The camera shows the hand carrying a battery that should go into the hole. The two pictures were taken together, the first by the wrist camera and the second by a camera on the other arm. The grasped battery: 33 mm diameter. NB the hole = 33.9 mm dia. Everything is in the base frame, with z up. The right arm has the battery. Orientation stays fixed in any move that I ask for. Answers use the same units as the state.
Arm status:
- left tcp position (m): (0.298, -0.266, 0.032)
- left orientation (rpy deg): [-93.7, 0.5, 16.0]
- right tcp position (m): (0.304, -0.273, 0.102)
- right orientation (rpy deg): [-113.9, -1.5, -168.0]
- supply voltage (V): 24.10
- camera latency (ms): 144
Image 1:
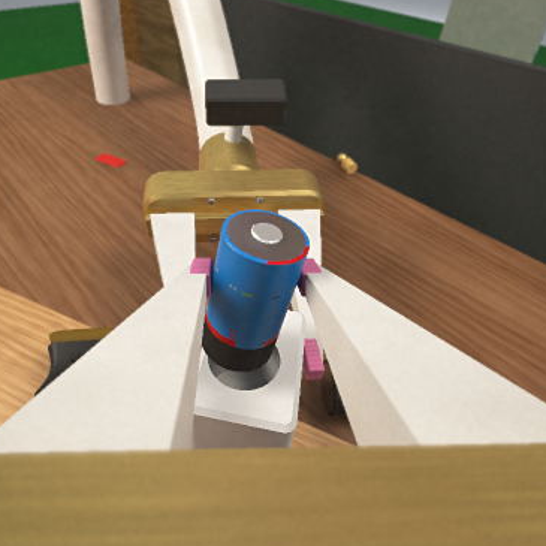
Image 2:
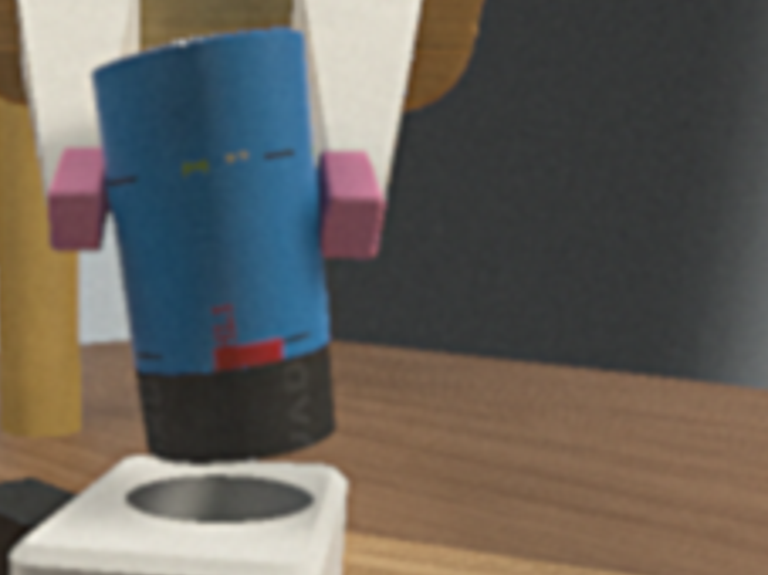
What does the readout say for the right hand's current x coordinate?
0.304 m
